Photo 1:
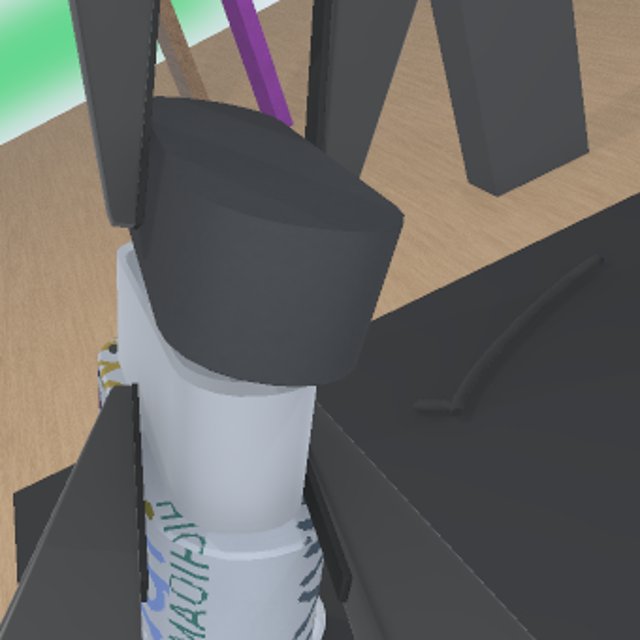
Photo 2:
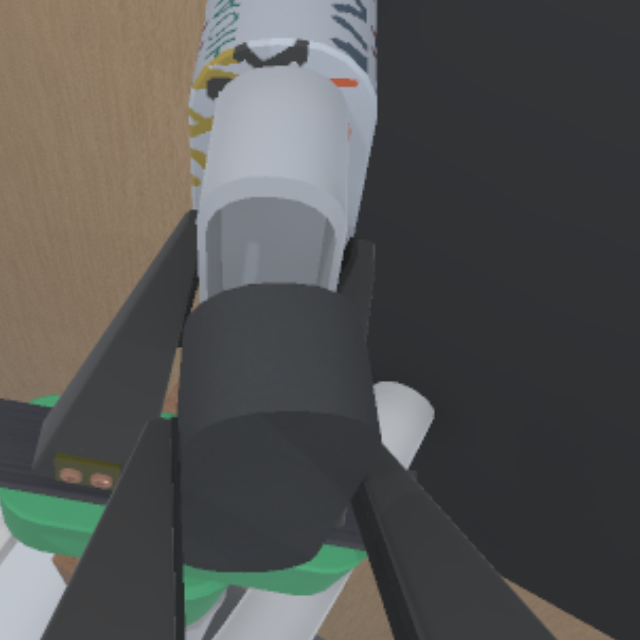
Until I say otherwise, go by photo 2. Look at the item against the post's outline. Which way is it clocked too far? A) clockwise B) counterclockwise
A
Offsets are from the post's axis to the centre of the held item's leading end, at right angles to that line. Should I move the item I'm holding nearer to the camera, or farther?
I should move it nearer.
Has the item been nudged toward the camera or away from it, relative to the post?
Away from it
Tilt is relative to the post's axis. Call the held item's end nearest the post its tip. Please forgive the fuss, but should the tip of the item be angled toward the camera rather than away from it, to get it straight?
No
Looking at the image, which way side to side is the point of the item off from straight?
Left
